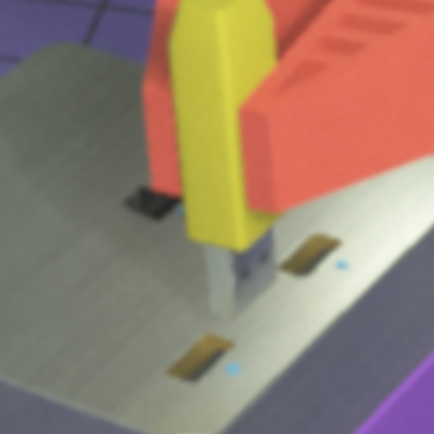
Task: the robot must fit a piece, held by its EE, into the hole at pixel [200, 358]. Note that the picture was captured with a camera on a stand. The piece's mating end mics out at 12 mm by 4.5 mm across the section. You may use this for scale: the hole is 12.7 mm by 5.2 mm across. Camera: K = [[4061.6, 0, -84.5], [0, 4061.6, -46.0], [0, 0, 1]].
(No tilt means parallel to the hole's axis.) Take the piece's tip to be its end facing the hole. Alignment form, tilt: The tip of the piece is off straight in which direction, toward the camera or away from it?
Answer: The tip is off straight by 3° toward the camera.

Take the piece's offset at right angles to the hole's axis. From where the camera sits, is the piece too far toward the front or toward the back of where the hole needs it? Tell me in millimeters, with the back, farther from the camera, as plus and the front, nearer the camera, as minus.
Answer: +10.6 mm

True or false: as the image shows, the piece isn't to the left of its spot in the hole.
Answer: True

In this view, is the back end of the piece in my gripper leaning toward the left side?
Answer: Yes

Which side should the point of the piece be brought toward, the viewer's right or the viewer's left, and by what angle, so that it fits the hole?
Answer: The viewer's left, 6°

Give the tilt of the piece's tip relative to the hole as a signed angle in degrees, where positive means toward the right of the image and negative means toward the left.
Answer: +6°
